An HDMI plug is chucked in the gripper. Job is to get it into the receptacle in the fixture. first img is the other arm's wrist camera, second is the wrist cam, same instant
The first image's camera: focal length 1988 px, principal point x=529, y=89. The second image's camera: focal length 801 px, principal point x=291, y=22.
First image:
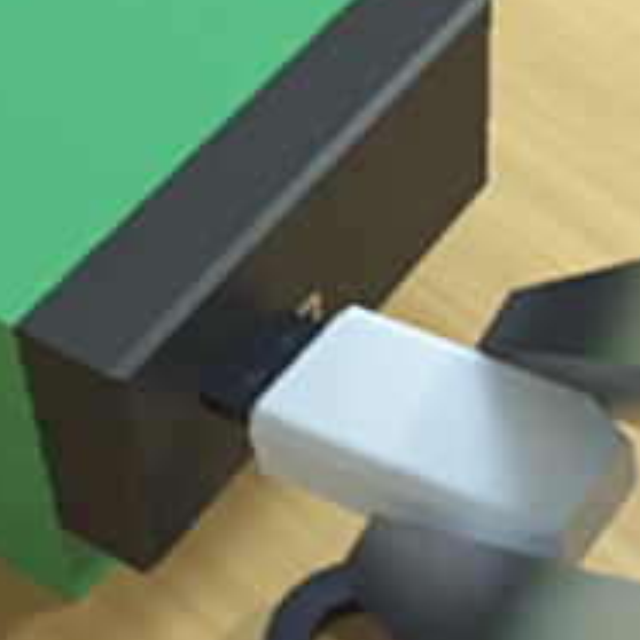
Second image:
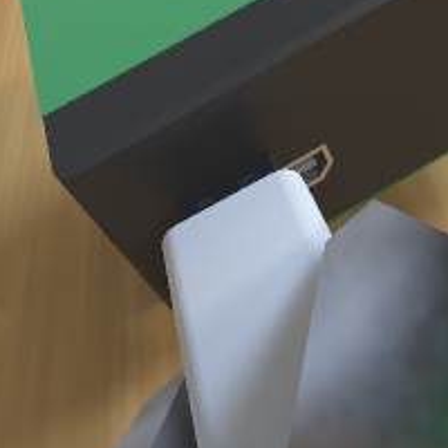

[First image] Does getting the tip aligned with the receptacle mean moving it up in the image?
Yes
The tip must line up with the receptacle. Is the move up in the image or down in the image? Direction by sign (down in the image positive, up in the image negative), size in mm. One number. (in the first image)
-2.3
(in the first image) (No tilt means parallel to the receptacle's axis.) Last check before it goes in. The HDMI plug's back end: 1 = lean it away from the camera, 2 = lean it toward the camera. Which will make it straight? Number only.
1
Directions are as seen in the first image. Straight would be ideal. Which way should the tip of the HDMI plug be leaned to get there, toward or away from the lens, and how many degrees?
Toward the lens, 10°
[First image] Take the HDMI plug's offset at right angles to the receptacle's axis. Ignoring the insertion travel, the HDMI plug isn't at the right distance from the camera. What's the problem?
It's too close to the camera.
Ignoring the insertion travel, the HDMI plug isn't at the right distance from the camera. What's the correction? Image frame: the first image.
Move it farther from the camera.
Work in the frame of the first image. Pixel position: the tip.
x=243, y=362
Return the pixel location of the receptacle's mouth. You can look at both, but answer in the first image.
x=277, y=355
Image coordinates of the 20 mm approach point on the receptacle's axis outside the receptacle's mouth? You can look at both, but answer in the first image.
x=428, y=432
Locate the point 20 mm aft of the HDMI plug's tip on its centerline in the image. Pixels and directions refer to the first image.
x=392, y=422
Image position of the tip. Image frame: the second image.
x=227, y=185
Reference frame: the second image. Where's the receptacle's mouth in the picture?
x=283, y=184
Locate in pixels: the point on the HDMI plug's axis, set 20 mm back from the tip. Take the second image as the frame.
x=259, y=281
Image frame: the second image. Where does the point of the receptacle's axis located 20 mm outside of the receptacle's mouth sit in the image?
x=339, y=292
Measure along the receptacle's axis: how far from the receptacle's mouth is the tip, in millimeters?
0.7 mm
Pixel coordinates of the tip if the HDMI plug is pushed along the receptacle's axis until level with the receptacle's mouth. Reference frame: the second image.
x=225, y=181
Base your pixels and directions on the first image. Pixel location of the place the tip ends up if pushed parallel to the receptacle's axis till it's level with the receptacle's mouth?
x=237, y=359
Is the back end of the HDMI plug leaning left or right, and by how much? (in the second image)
Left, 3°
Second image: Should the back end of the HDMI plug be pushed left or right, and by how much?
Right, 3°
